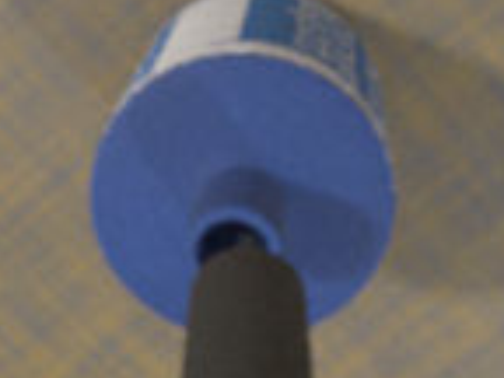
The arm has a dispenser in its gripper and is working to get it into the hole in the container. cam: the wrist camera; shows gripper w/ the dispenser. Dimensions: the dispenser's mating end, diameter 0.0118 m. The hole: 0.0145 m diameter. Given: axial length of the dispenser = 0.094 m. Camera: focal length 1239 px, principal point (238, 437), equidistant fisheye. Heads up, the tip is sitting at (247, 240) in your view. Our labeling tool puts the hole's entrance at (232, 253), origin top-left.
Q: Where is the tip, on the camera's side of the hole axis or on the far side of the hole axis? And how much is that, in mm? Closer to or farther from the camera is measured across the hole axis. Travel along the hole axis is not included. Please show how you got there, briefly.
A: Tip at (247, 240), hole at (232, 253)
Gap along the axis ≈ 19.0 mm
Pushed straight in, it lands at (253, 201)
Its miss has a component of 55.3 px towards the camera
Scale that way ≈ 4.83 px/mm
Offset = 55.3 / 4.83 = 11.4 mm
So: 11.4 mm to the camera's side
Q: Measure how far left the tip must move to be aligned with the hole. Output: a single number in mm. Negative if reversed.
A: +2.4
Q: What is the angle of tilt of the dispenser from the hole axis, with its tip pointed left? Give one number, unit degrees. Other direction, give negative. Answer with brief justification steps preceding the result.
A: Tip at (247, 240)
30 mm back along its center line: (247, 319)
If it were straight, that would be at (236, 315)
The difference has a component of 11.5 px right
At about 6.52 px/mm, that's 11.5 / 6.52 = 1.8 mm
Its back end leans asin(1.8 / 30) = 3° that way, so its tip points left
So: +3
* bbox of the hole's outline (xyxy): [195, 219, 269, 287]
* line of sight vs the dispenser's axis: 24°
